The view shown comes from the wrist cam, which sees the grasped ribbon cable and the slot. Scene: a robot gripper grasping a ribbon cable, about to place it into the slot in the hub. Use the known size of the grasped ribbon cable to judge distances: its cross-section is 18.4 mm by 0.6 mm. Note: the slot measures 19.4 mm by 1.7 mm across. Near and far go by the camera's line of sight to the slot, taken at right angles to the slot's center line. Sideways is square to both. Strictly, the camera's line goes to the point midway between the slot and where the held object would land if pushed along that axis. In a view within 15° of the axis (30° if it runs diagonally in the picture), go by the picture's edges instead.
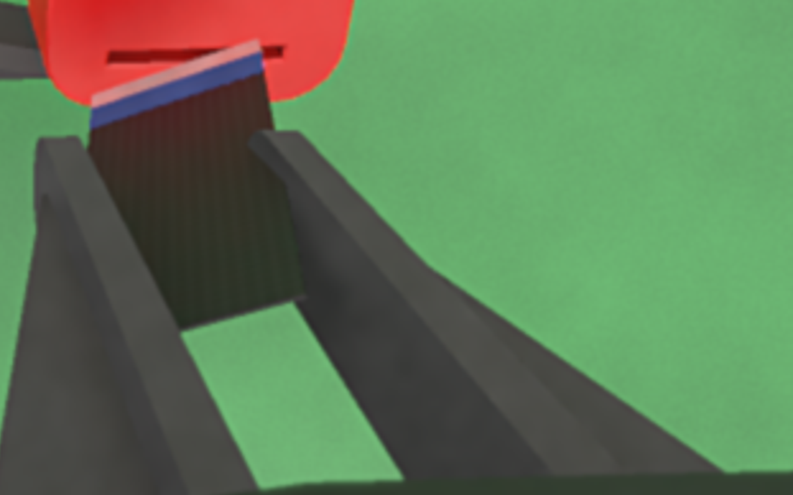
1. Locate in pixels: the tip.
(174, 69)
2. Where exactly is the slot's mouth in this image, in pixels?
(195, 56)
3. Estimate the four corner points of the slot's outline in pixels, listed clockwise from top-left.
(108, 52), (285, 47), (282, 60), (107, 65)
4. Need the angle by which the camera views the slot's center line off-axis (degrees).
32
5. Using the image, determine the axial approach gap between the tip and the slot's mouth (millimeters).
4.0
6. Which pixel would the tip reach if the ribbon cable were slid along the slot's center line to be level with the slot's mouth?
(166, 52)
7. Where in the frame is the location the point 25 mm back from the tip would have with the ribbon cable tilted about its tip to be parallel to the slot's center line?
(231, 200)
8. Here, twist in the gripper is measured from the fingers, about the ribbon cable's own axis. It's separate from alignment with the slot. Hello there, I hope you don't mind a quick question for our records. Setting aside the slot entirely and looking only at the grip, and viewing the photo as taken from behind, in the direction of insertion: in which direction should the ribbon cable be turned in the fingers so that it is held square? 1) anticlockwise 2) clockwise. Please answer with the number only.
2
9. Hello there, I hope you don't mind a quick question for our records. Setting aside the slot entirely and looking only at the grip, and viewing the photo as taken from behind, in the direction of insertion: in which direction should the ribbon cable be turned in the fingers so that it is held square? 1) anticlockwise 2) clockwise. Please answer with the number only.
2
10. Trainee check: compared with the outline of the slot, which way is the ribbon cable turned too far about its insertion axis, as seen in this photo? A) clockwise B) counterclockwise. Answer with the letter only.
B
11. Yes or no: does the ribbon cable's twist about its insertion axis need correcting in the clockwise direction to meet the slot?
Yes
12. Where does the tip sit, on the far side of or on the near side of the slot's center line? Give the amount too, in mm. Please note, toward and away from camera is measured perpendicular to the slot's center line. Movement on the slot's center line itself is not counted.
2.0 mm to the near side
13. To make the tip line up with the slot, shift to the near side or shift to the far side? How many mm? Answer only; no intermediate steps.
2.0 mm to the far side
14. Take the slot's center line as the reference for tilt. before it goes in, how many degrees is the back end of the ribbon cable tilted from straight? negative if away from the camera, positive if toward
+15°
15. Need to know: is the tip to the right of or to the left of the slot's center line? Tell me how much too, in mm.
2.6 mm left
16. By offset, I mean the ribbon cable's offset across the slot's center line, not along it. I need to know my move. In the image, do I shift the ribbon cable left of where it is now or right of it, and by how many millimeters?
Right of it, 2.6 mm
